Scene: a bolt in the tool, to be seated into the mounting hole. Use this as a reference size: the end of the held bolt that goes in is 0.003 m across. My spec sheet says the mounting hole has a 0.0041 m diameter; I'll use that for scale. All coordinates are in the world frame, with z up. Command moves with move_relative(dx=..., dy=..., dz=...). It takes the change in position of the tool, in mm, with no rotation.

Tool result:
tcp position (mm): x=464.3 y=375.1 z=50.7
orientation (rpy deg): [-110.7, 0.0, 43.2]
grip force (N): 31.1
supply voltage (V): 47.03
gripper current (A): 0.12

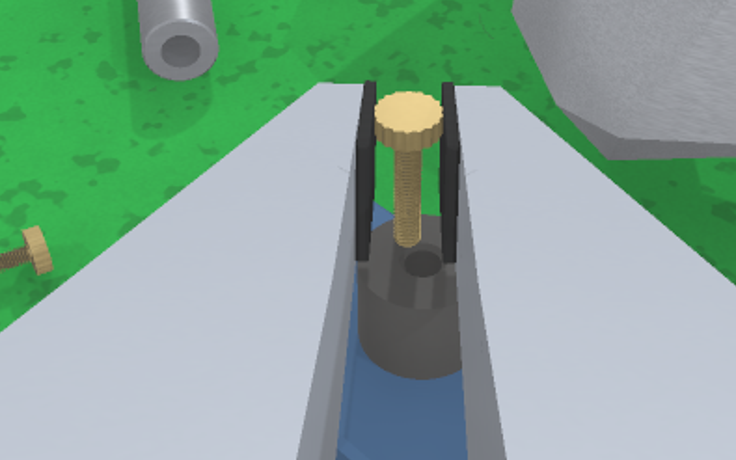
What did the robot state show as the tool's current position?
x=464.3 y=375.1 z=50.7
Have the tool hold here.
move_relative(dx=0.0, dy=0.0, dz=0.0)
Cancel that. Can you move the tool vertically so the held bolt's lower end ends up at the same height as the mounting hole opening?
move_relative(dx=0.0, dy=0.0, dz=-0.2)
